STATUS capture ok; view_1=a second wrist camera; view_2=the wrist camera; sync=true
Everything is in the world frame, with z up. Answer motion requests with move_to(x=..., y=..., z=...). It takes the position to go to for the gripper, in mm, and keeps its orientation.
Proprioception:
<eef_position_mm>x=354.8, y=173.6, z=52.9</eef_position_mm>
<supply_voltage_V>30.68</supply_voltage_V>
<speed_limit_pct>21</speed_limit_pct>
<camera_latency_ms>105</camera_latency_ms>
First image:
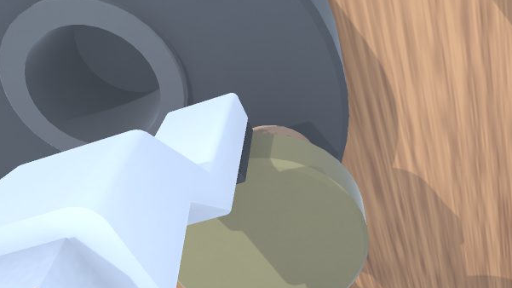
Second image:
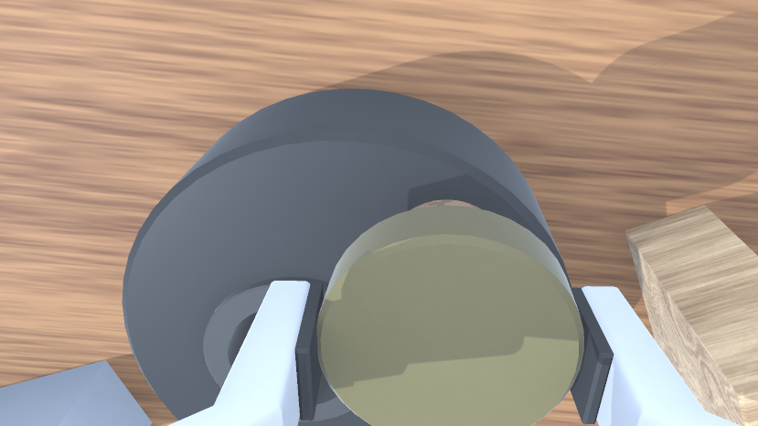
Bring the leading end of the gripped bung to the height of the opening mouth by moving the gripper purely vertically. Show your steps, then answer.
Now at x=354.8, y=173.6, z=52.9
Move by x=0.0, y=0.0, z=-0.7
x: 354.8 + 0.0 = 354.8
y: 173.6 + 0.0 = 173.6
z: 52.9 - 0.7 = 52.2
Final answer: move_to(x=354.8, y=173.6, z=52.2)

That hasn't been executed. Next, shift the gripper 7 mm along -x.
move_to(x=347.8, y=173.6, z=52.9)
